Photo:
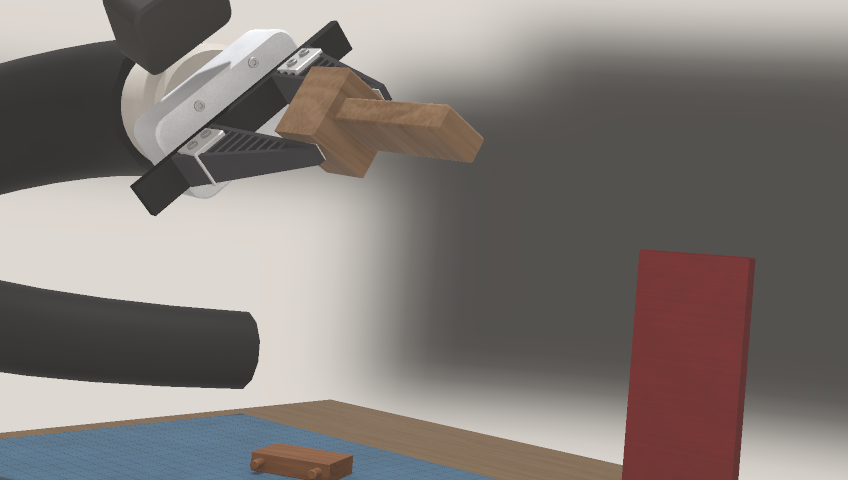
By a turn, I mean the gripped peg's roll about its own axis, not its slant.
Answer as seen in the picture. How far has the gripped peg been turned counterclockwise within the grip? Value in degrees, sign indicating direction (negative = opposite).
19.6

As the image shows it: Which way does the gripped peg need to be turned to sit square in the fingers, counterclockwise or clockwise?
clockwise

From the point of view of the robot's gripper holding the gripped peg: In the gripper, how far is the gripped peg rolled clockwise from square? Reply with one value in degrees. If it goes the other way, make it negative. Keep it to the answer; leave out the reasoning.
19.6
